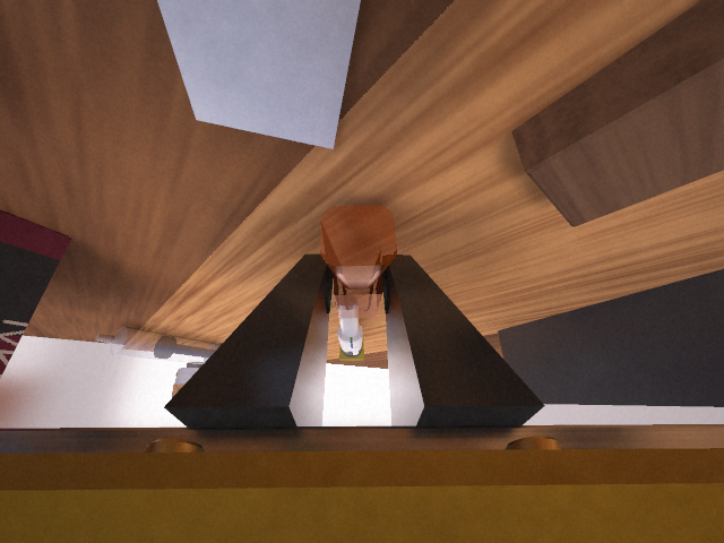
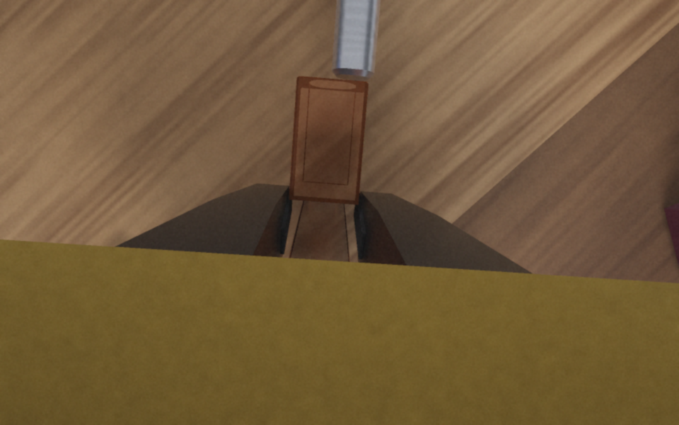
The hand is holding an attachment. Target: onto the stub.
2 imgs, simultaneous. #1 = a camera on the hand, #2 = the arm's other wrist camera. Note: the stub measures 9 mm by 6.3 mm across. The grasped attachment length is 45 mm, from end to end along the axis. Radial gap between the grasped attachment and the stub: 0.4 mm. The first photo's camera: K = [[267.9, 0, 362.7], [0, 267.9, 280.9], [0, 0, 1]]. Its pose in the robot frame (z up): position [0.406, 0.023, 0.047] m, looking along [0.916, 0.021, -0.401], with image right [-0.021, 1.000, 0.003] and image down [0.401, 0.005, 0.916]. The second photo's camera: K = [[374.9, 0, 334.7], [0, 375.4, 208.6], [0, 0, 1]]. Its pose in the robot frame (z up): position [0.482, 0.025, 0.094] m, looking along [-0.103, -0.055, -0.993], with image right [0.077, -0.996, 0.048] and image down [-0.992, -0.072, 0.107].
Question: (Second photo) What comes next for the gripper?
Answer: Roll the attachment 2° clockwise, as seen from its back end. Move the attachment 4 mm to the right and 2 mm further from the camera. Then slide it straight on.
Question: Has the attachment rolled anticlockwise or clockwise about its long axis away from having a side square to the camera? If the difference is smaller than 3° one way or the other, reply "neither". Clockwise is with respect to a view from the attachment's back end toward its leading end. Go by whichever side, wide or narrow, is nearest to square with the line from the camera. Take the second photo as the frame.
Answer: neither
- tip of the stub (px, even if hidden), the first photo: (346, 300)
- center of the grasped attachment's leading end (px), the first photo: (357, 303)
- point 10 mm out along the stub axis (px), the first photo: (345, 291)
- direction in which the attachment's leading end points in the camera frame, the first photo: [-0.02, 0.40, 0.92]
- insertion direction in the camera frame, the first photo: [-0.02, 0.40, 0.92]
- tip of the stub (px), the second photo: (352, 77)
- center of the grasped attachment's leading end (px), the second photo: (332, 84)
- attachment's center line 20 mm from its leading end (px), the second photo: (325, 182)
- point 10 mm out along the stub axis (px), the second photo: (348, 125)
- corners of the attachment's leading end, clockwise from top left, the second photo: (296, 75), (369, 81), (363, 93), (300, 88)
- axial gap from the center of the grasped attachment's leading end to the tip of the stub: 2 mm
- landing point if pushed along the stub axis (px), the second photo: (333, 73)
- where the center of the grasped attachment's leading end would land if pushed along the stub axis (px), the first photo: (357, 305)
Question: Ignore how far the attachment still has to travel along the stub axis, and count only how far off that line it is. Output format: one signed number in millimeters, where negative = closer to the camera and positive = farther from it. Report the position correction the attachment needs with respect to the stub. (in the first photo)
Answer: 2
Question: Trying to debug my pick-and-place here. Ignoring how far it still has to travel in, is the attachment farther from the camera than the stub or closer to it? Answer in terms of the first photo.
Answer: Closer
